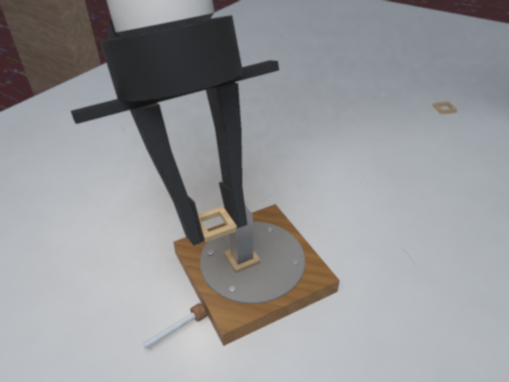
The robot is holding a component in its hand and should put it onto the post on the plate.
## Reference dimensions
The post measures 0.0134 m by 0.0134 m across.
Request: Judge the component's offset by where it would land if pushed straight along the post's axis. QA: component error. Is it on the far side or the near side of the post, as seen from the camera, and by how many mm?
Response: Near side, 29.3 mm

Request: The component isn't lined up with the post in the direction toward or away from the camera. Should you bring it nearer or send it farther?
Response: Farther

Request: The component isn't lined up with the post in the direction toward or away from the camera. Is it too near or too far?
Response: Too near

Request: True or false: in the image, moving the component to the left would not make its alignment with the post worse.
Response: False
